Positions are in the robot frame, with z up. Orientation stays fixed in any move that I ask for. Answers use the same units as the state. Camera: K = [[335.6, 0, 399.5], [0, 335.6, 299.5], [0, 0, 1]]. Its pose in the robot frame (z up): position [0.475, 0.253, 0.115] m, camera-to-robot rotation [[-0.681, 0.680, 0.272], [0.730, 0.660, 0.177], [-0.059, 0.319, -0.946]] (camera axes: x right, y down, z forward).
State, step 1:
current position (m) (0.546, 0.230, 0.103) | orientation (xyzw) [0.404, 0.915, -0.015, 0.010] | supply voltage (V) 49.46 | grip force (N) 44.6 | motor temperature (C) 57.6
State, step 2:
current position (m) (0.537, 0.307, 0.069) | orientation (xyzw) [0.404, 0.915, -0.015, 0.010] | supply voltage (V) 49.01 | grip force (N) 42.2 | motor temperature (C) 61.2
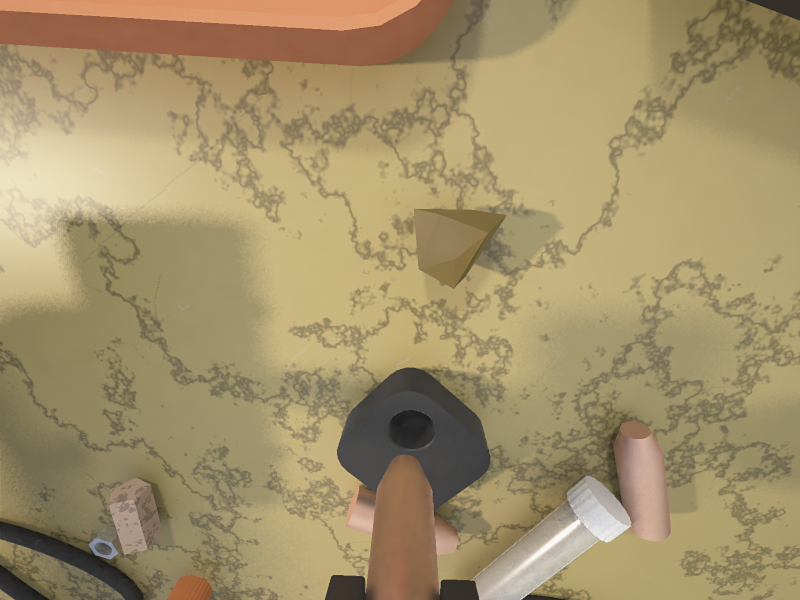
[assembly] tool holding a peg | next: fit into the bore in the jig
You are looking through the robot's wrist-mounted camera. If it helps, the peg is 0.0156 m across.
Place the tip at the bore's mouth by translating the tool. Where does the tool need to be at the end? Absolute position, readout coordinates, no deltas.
(0.538, 0.310, 0.050)
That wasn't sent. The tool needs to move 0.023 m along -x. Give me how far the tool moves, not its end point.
(-0.023, 0.000, 0.000)
